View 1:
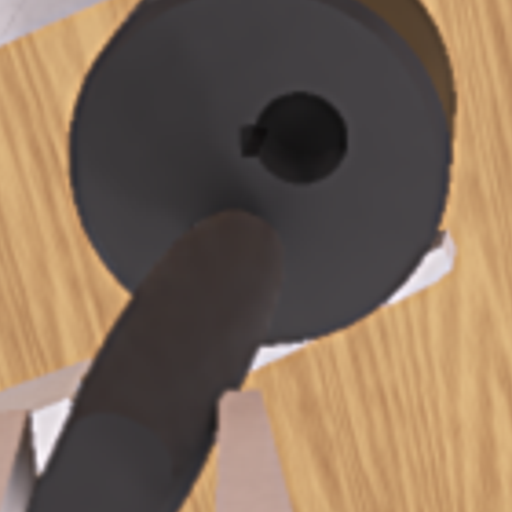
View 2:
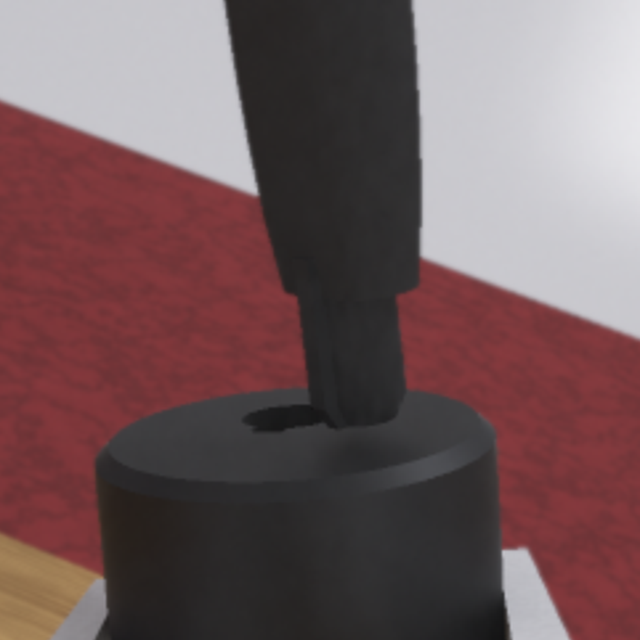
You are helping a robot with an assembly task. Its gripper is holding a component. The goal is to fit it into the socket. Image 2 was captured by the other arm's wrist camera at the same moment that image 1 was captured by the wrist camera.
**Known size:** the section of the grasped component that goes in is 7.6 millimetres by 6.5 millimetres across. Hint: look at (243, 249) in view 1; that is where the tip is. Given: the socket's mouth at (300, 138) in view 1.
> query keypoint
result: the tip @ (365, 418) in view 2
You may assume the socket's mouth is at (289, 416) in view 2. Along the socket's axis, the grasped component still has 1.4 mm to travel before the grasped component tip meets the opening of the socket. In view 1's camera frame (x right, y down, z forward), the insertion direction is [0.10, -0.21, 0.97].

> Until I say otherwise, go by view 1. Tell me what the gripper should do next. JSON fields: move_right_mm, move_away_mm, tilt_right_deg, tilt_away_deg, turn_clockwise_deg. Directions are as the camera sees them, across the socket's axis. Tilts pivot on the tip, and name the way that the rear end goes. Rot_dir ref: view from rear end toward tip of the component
{"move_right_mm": 1.3, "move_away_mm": -9.6, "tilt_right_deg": 3, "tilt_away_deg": 1, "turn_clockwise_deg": -29}
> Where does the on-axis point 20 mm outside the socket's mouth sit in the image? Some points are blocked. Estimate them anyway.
(277, 206)
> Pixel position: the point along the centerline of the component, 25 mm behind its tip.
(192, 339)
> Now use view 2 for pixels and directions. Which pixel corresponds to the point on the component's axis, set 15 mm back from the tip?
(342, 218)
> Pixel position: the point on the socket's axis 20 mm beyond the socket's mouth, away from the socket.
(271, 161)
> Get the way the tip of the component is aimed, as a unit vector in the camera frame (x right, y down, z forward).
[0.10, 0.97, 0.20]
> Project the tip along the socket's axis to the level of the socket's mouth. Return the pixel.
(366, 436)
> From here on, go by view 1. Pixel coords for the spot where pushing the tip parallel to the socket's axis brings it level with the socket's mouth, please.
(245, 244)
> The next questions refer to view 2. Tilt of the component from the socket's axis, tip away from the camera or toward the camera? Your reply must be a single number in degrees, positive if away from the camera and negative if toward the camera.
1
